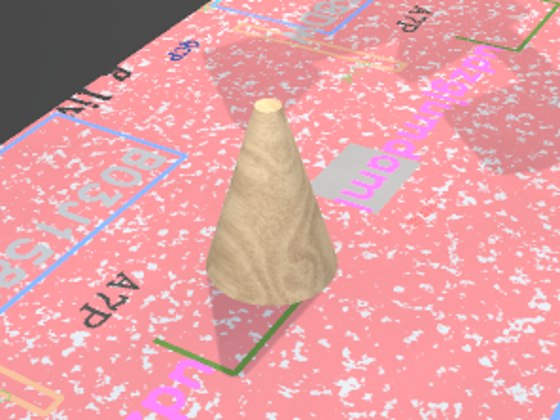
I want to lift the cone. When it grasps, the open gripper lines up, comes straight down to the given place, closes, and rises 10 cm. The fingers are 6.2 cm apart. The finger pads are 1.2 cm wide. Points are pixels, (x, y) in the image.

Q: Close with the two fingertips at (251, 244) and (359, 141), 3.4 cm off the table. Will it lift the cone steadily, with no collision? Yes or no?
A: No
